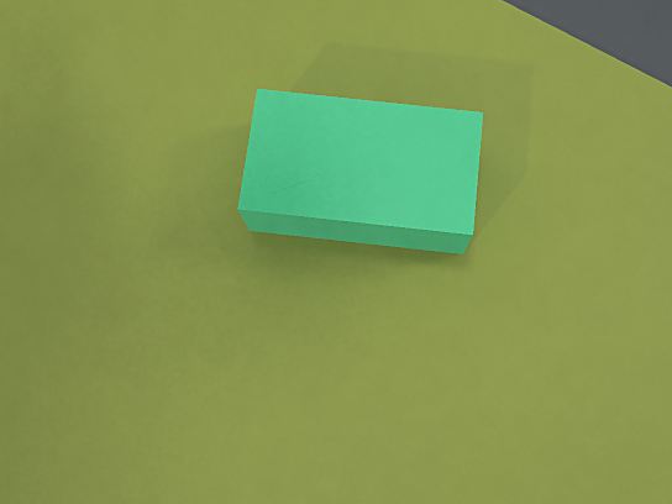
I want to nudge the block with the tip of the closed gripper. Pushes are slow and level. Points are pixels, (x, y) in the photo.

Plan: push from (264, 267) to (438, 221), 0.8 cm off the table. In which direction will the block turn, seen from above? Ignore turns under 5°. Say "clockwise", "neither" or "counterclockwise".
counterclockwise
